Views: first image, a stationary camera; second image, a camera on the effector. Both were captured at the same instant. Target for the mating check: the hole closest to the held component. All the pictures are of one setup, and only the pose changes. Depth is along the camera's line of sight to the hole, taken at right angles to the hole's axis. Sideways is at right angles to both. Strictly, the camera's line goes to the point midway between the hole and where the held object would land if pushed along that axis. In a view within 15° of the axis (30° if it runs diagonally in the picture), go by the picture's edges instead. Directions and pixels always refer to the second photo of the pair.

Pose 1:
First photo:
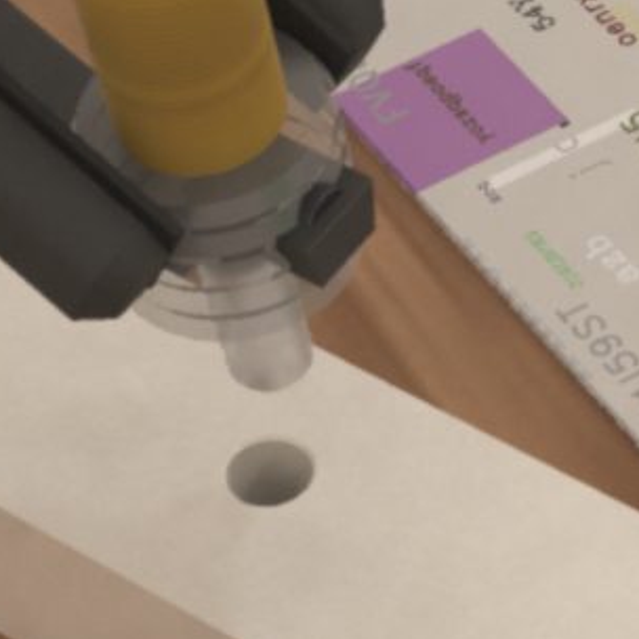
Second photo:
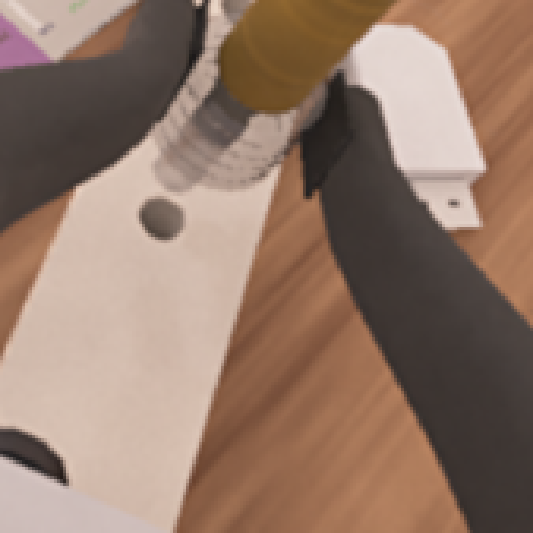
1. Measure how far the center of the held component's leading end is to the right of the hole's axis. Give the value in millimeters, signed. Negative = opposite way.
-2
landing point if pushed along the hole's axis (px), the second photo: (150, 209)

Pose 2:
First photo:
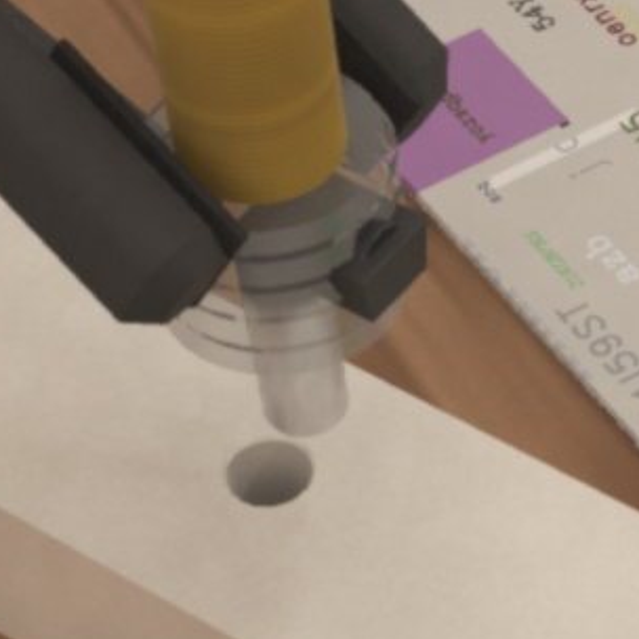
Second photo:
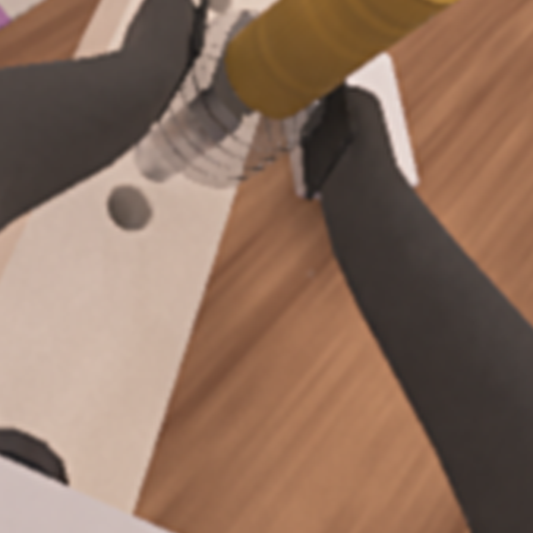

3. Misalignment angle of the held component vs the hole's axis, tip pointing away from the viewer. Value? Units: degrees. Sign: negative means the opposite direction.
0

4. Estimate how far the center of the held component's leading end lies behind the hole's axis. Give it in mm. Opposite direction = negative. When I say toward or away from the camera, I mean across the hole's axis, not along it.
2

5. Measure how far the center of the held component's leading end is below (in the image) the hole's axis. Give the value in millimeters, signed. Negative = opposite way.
-3
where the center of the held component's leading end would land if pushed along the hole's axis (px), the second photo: (126, 181)
